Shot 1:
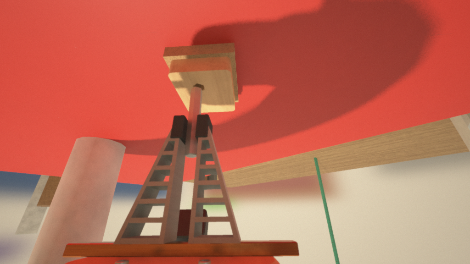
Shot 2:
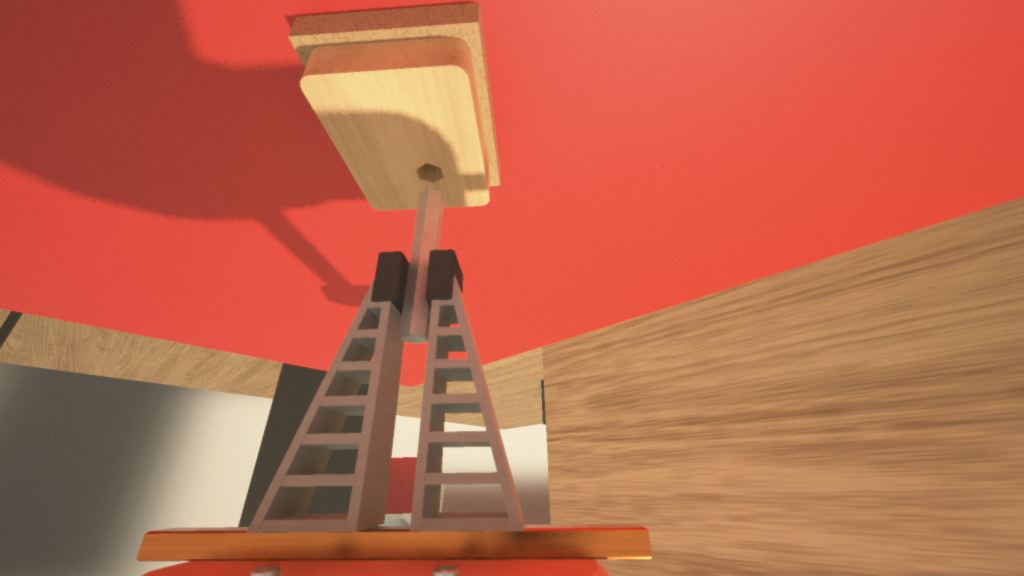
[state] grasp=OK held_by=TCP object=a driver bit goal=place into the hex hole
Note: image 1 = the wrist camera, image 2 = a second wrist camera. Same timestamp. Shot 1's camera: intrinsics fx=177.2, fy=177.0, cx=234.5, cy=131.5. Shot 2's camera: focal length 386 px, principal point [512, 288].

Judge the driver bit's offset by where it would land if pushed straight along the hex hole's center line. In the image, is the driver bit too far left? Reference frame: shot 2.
No
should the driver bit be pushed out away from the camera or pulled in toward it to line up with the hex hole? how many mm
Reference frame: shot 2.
pulled in toward the camera, 4.2 mm
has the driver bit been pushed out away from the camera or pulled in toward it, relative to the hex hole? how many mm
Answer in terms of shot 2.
pushed out away from the camera, 4.2 mm
